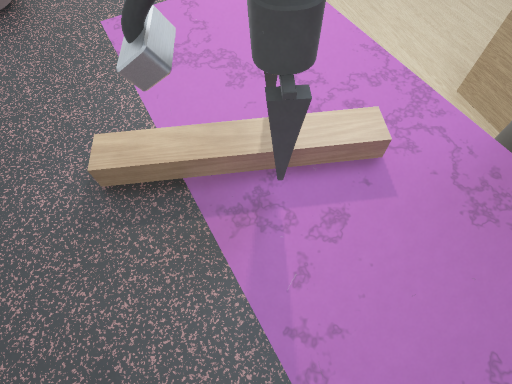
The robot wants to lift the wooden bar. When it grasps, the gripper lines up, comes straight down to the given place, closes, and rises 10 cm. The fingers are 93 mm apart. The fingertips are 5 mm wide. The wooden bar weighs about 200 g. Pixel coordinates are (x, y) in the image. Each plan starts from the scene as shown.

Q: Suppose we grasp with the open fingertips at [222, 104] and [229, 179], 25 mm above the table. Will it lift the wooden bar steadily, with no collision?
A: Yes.

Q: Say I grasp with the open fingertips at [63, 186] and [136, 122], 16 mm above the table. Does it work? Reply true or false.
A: false

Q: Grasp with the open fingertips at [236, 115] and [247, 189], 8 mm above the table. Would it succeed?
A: Yes.
